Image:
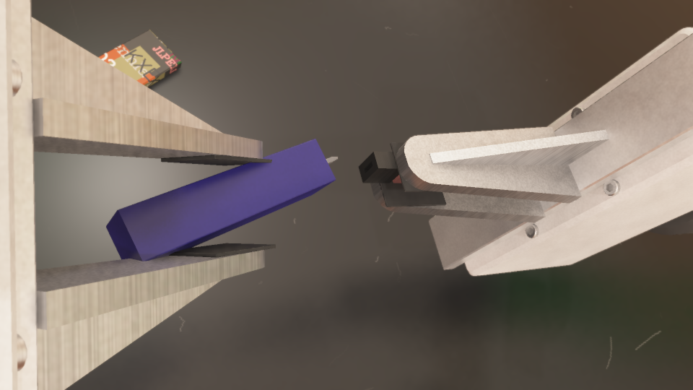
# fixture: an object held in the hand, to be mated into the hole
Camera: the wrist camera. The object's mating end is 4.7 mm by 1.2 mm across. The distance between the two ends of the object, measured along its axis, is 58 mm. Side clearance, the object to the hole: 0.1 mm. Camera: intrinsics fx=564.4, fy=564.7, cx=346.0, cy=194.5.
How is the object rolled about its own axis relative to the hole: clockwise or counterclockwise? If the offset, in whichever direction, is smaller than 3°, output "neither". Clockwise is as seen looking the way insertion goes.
Clockwise

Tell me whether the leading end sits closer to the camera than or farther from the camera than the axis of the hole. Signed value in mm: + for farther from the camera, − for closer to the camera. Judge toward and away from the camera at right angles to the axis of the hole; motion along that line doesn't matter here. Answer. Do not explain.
2

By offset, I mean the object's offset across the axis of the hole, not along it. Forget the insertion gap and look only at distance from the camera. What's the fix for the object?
Move it toward the camera.

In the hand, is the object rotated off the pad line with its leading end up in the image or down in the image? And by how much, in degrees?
19° up

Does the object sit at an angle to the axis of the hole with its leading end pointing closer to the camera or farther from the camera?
Farther

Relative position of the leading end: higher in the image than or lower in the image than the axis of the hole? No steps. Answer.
Higher

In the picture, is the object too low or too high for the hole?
It's too high in the picture.

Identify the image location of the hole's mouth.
(368, 167)

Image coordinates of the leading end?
(336, 158)

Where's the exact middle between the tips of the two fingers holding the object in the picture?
(249, 204)

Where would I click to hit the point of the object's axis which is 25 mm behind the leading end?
(258, 189)

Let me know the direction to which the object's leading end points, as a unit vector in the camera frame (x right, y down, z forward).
[0.73, -0.33, 0.60]

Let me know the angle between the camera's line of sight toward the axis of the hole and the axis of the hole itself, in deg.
57

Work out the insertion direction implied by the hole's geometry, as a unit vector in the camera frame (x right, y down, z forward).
[0.86, -0.02, 0.51]

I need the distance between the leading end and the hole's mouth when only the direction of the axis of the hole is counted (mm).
9

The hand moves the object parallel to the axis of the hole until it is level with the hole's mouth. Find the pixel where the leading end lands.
(363, 159)
